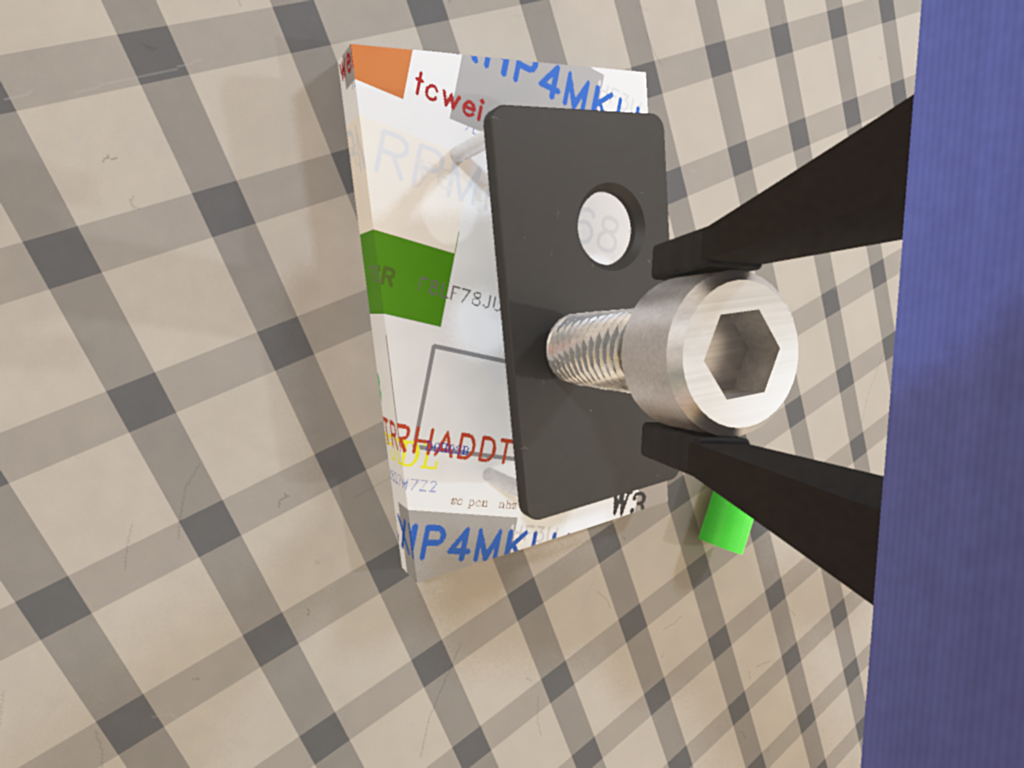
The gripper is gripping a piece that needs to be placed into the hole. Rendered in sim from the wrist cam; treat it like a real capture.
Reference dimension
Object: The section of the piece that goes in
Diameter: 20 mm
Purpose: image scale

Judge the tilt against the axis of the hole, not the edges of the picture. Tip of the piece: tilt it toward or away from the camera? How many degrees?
Toward, 6°

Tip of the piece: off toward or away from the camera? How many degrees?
Away, 6°

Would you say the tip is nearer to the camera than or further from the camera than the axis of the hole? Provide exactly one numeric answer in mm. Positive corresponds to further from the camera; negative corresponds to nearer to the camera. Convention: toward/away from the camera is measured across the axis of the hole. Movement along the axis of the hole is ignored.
-17.1

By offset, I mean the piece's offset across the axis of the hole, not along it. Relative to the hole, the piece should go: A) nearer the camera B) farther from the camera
B

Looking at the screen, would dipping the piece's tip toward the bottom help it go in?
No

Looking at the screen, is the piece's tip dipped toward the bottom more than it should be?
Yes

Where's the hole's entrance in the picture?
(612, 227)

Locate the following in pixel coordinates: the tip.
(576, 349)

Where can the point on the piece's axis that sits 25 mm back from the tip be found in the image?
(626, 350)

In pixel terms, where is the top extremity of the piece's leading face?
(574, 316)

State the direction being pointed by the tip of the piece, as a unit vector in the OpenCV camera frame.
[-0.38, -0.07, 0.92]

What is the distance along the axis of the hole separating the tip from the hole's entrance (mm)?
4.3 mm

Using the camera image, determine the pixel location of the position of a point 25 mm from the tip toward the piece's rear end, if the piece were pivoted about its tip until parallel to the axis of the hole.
(636, 354)

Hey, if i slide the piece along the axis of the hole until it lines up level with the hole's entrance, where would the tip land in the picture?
(567, 348)
